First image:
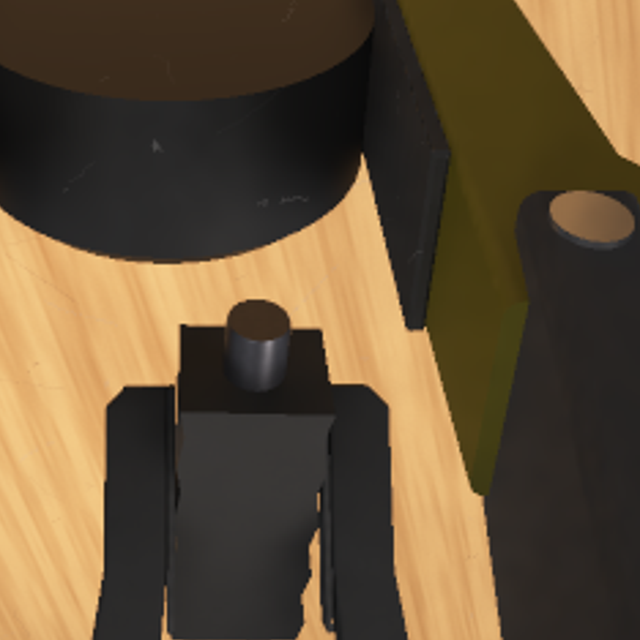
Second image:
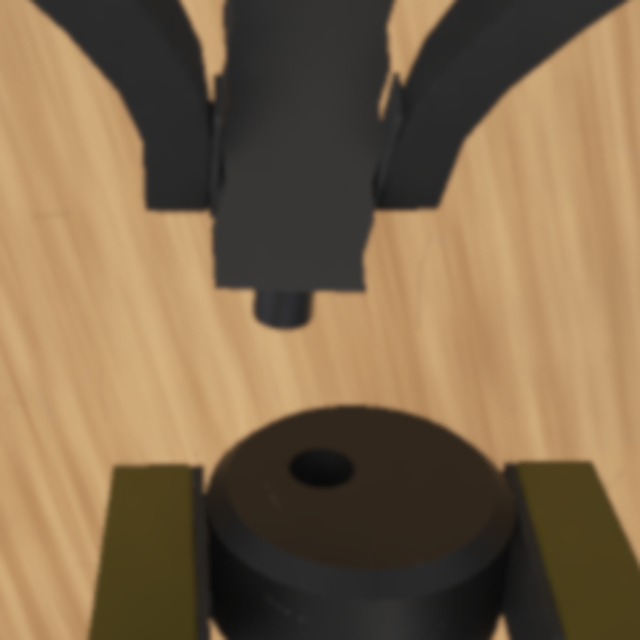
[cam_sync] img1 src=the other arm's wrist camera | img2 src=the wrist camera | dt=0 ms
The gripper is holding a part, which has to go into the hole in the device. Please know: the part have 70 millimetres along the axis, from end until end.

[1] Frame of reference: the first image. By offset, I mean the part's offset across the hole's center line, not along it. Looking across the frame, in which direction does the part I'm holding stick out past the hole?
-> To the right.
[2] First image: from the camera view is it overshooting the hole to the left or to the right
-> to the right
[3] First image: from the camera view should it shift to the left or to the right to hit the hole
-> to the left
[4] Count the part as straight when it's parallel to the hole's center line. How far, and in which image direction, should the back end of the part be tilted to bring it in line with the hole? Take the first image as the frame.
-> 2° to the right
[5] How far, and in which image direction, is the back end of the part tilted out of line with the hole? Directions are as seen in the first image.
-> 2° to the left
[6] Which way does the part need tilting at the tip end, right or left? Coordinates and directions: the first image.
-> Left
